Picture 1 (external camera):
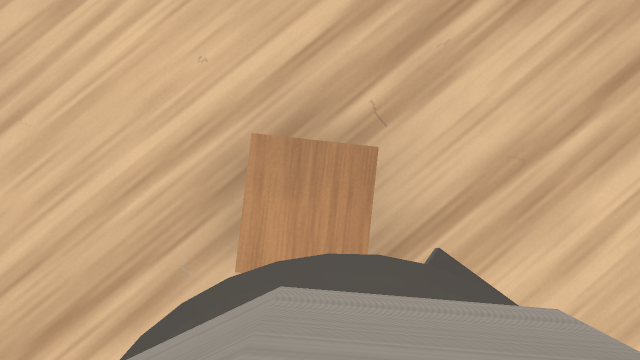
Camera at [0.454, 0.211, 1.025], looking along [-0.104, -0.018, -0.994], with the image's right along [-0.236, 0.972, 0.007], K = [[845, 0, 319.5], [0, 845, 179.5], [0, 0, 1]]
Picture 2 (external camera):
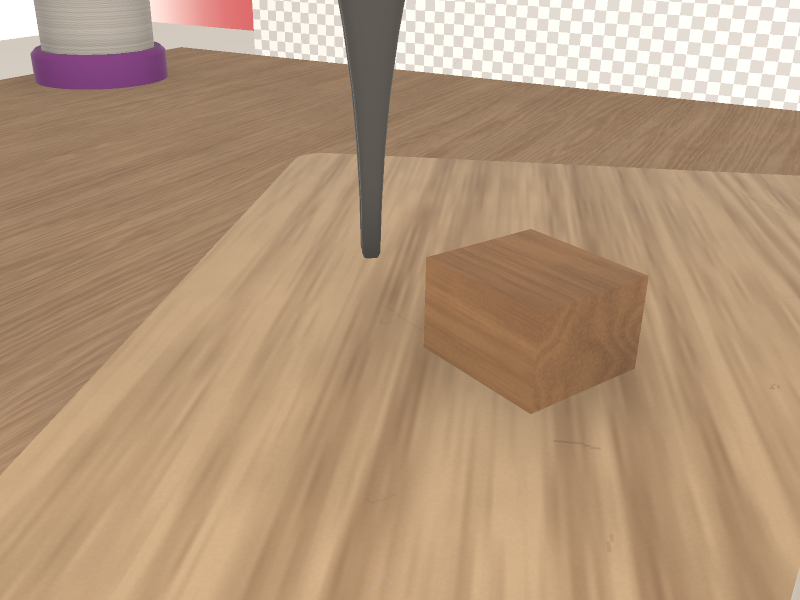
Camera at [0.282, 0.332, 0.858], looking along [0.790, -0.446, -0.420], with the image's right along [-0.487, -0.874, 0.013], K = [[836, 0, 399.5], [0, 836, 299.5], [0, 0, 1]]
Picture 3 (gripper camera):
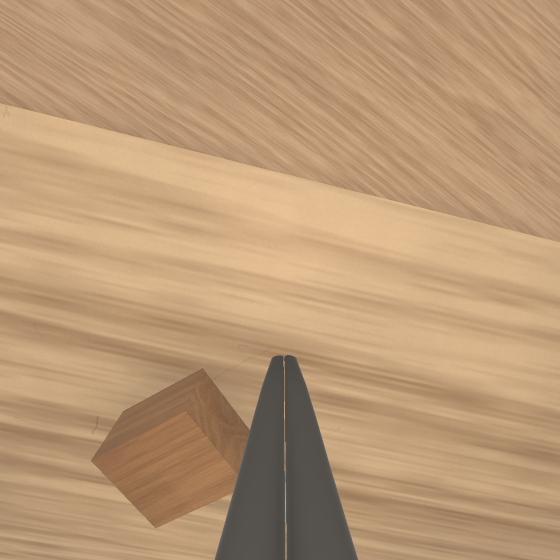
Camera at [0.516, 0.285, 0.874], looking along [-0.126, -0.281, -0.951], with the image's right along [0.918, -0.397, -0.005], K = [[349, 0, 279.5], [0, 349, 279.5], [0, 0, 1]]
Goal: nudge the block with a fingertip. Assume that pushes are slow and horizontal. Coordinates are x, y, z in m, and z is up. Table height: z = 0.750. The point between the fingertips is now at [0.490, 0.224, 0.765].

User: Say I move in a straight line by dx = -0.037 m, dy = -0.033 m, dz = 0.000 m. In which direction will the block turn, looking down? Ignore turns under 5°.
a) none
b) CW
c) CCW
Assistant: b

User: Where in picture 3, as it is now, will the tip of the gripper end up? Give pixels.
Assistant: [230, 461]

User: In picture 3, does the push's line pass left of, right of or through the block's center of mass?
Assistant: Right of it

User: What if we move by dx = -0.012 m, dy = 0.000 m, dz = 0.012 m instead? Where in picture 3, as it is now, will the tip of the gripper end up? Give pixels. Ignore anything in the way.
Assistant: [250, 393]
